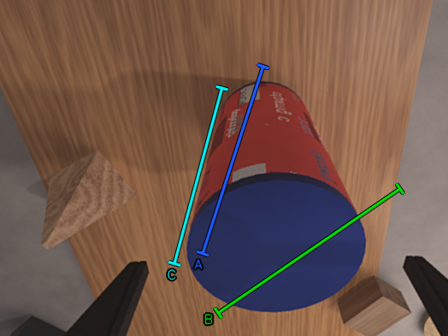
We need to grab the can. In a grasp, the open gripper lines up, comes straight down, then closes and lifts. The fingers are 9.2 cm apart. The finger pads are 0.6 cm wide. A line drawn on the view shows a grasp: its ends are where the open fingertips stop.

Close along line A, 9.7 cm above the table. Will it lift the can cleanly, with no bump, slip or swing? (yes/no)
no
